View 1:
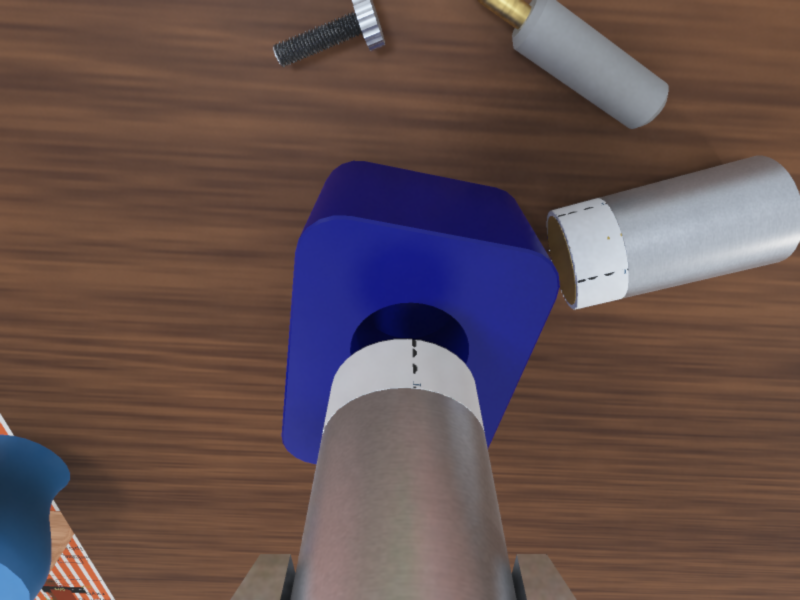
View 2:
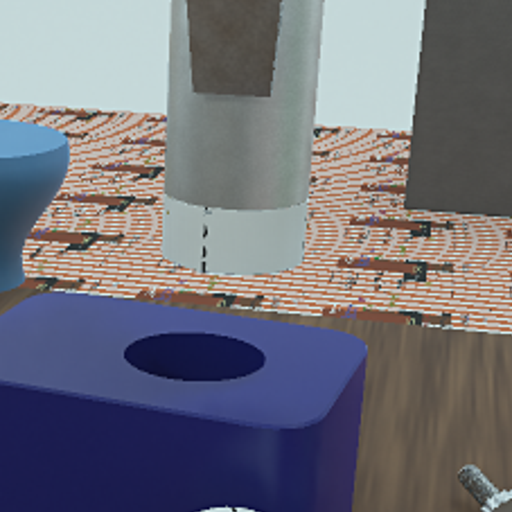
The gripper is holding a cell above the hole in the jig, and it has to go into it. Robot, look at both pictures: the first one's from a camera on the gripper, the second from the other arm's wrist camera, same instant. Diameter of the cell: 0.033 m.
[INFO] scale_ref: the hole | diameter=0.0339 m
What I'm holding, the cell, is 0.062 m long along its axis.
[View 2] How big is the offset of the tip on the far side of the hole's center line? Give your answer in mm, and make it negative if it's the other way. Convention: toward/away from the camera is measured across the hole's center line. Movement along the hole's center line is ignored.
0.9
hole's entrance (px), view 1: (409, 352)
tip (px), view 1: (403, 395)
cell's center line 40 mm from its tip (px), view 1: (403, 579)
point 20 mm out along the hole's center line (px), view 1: (410, 403)
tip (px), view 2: (232, 255)
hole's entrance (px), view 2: (194, 355)
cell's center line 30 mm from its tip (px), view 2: (240, 125)
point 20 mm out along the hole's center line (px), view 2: (198, 275)
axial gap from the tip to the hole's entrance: 24.8 mm
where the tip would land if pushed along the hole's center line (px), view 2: (226, 356)
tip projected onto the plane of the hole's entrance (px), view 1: (403, 331)
